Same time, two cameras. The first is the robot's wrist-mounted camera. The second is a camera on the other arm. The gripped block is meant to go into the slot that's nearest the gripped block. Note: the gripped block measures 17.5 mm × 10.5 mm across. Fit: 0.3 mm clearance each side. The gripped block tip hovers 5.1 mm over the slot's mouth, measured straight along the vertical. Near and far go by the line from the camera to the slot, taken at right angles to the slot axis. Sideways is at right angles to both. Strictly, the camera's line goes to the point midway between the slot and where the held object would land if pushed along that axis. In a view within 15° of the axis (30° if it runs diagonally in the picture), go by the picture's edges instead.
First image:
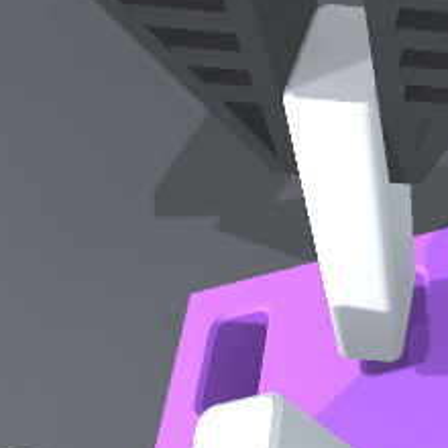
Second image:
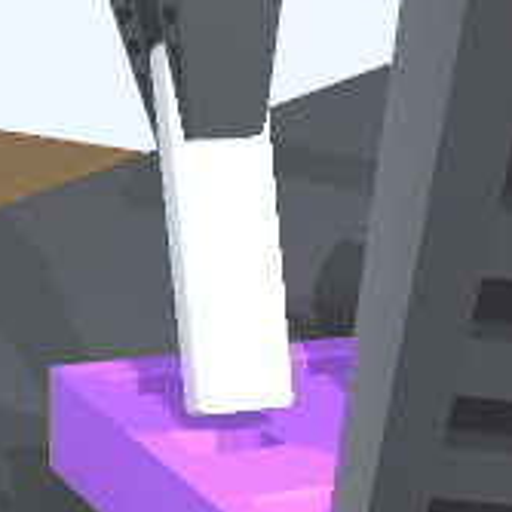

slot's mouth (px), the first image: (395, 318)
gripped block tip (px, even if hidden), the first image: (378, 313)
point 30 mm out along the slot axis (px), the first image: (314, 229)
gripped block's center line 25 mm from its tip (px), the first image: (367, 230)
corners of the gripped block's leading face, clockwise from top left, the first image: (362, 271), (411, 275), (396, 359), (342, 355)
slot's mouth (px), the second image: (229, 437)
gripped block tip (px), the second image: (239, 410)
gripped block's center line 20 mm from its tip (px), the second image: (228, 293)
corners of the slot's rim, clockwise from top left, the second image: (170, 432), (259, 421), (289, 442), (198, 454)
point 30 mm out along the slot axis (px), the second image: (240, 268)
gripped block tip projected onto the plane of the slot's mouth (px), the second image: (238, 438)
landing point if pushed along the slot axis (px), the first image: (390, 326)
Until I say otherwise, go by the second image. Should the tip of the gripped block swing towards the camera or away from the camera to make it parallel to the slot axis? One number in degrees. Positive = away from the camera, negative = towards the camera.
+18
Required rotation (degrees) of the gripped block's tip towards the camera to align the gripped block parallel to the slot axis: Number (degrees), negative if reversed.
-18
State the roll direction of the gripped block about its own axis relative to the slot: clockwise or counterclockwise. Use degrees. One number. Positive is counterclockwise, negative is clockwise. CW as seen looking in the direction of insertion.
-9
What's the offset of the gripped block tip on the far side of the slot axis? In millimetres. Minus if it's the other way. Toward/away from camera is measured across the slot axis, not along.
0.0
